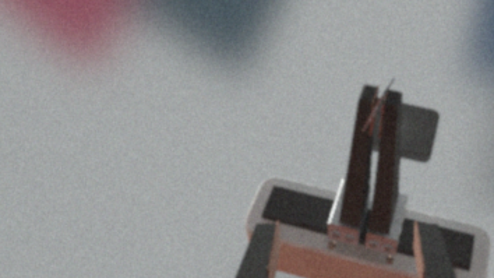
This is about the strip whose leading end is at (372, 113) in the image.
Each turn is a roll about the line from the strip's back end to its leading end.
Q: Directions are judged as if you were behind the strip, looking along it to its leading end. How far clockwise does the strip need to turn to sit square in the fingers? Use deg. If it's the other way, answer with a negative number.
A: 18
